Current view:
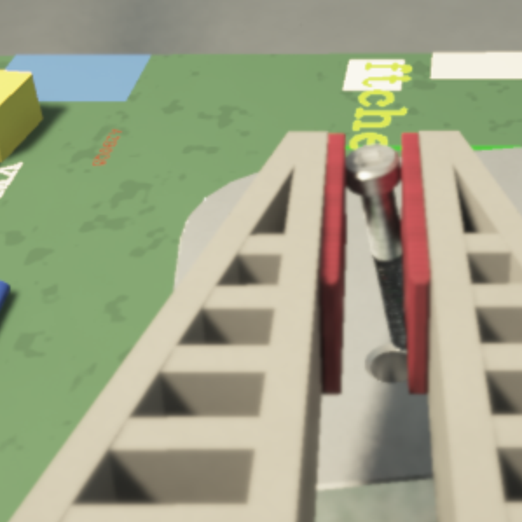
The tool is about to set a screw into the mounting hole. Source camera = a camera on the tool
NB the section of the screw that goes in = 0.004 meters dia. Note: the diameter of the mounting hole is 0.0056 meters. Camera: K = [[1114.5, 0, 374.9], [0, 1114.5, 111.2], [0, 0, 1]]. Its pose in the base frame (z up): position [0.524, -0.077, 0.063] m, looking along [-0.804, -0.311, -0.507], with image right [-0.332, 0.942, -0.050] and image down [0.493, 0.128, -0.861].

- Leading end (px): (407, 340)
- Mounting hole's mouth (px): (392, 362)
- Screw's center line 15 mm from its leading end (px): (387, 242)
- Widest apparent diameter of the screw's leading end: 33 px
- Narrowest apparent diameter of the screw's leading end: 23 px
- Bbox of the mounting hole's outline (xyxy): [369, 347, 415, 379]
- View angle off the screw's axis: 47 degrees
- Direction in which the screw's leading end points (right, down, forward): [0.17, 0.84, 0.52]
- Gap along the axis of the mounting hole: 0.0041 m
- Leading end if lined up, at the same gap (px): (391, 337)
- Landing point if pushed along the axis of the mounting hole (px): (408, 366)
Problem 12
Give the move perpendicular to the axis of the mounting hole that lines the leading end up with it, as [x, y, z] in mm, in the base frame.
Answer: [0.0, -2.0, 0.0]
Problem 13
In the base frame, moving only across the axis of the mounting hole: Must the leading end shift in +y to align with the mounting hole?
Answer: No
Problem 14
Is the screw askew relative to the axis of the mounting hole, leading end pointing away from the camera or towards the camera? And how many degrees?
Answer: 1 degree away
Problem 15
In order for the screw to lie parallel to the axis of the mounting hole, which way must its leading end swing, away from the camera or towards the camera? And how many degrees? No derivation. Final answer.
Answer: 1 degree towards
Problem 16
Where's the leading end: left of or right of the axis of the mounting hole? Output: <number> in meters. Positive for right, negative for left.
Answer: 0.0019
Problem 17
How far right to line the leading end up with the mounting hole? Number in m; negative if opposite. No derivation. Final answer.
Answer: -0.0019
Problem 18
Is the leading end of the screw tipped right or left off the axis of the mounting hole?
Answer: Right
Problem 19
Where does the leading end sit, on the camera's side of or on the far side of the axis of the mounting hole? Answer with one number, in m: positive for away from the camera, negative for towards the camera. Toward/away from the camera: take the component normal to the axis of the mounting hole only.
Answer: -0.0007
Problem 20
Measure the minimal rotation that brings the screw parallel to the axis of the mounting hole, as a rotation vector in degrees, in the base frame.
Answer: [-6, -3, 0]
